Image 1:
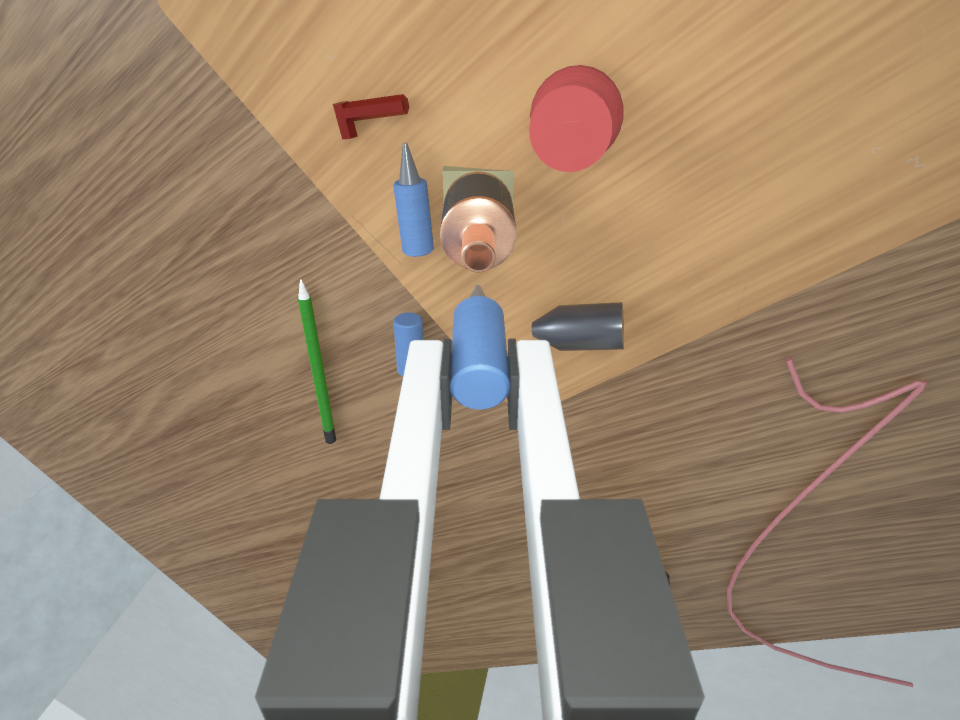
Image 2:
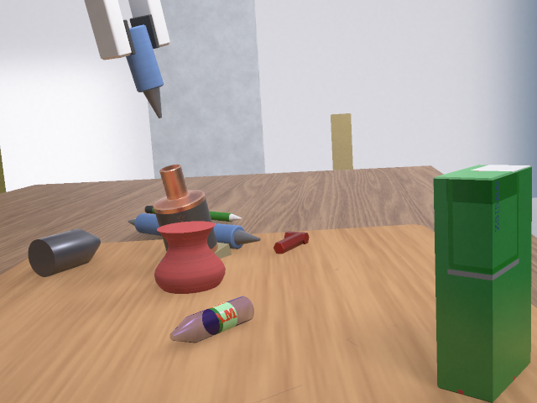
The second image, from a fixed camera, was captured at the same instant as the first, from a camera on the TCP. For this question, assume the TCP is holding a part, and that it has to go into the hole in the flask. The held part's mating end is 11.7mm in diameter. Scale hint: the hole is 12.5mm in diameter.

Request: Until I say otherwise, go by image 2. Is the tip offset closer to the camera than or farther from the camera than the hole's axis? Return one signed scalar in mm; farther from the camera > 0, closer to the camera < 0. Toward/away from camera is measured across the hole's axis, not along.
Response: -2.8
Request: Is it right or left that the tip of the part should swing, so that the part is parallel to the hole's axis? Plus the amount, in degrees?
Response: 2° left
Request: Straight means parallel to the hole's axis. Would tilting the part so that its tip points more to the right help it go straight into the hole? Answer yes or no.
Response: no
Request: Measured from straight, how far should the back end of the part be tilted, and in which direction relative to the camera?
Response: 2°, toward the camera
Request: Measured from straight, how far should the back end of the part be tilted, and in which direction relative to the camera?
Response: 2°, toward the camera
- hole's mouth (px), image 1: (478, 257)
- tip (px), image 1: (477, 287)
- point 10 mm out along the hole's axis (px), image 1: (478, 267)
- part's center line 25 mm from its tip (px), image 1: (478, 324)
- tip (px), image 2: (160, 118)
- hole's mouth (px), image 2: (170, 167)
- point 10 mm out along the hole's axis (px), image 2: (166, 154)
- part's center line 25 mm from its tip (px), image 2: (148, 81)
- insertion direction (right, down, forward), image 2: [0.21, 0.92, 0.32]
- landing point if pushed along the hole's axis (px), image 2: (174, 167)
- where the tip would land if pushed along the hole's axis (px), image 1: (477, 249)
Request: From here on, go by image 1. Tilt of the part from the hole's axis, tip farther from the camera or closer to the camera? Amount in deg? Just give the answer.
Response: 3° closer
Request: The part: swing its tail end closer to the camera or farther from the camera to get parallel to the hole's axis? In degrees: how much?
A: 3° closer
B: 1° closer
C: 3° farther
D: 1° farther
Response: A
